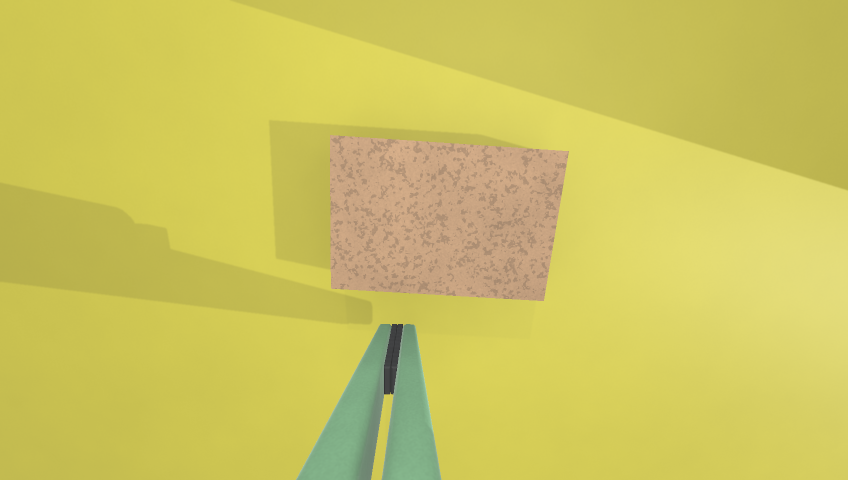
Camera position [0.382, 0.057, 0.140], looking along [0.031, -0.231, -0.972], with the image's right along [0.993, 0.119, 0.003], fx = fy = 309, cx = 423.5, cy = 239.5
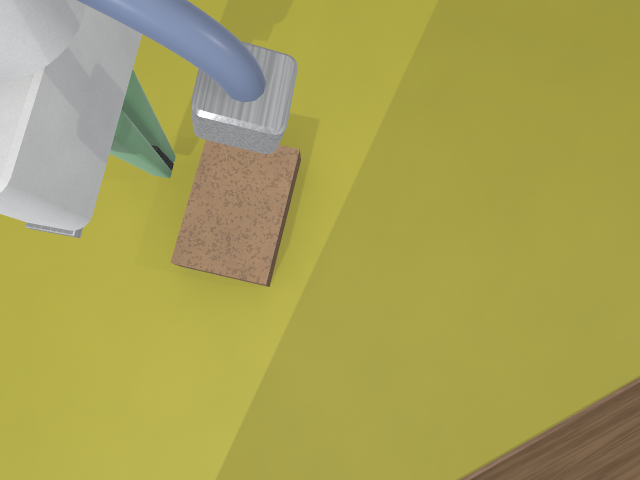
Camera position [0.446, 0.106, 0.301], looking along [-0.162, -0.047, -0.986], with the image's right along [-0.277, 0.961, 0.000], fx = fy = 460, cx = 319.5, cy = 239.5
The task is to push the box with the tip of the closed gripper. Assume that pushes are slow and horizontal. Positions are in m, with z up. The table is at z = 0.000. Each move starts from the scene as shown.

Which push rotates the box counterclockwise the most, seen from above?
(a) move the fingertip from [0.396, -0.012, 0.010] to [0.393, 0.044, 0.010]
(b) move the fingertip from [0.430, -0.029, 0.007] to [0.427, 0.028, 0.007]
(b)

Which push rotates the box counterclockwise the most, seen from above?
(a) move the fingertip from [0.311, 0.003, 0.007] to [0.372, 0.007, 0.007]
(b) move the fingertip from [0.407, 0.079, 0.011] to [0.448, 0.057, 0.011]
(a)

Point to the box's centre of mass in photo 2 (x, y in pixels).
[239, 208]

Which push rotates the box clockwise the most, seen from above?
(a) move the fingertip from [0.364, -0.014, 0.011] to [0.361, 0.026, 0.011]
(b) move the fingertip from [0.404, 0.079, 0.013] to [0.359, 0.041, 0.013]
(a)

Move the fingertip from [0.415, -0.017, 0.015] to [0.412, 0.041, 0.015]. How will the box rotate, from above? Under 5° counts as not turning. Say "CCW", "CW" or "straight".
CCW

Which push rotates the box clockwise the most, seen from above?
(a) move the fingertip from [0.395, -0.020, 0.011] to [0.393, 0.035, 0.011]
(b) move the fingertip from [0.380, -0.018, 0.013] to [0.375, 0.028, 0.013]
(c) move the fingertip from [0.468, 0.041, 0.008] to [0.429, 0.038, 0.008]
(b)
